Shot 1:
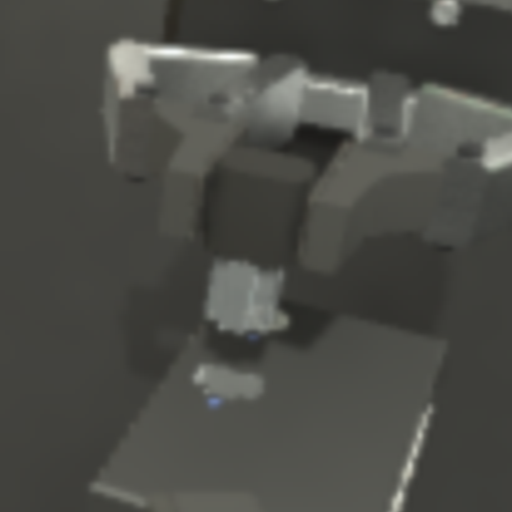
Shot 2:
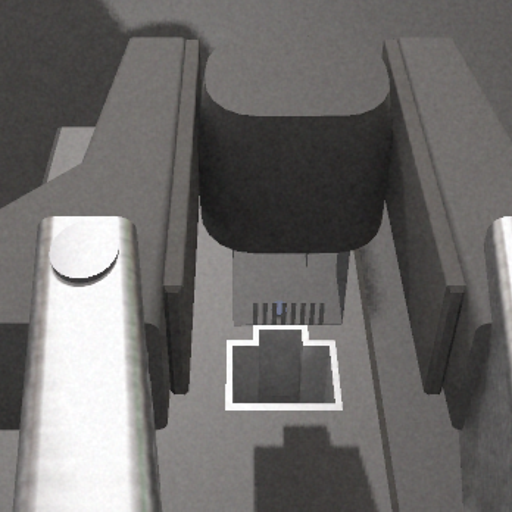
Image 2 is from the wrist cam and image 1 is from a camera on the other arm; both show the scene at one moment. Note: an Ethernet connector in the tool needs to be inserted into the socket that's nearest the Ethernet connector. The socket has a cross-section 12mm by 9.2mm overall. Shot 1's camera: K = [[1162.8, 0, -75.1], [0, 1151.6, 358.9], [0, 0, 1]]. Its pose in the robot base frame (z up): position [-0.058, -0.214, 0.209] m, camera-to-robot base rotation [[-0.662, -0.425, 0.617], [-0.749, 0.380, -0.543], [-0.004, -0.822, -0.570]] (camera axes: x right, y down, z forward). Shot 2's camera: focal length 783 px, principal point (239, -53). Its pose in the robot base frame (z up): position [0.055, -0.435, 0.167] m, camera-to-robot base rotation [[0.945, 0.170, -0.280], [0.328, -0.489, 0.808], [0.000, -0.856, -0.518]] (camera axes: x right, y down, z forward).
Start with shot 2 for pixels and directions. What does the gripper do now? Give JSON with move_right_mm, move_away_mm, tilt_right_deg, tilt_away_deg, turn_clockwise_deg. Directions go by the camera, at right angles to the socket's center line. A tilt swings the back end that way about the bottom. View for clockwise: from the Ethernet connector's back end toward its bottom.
{"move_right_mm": 0.0, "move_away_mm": 0.1, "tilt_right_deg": 0, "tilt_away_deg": 0, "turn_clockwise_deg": 0}
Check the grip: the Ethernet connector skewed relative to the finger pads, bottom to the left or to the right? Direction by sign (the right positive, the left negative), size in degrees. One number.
0
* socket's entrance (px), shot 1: (228, 380)
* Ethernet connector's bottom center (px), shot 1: (239, 317)
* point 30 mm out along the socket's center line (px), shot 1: (251, 248)
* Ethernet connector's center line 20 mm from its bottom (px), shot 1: (256, 225)
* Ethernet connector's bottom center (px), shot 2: (286, 299)
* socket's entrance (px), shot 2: (282, 374)
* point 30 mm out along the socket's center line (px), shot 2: (291, 202)
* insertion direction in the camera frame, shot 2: [0.00, 0.86, 0.52]
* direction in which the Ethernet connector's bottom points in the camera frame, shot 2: [0.00, 0.85, 0.52]
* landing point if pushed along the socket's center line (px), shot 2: (282, 375)
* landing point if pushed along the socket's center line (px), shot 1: (228, 379)
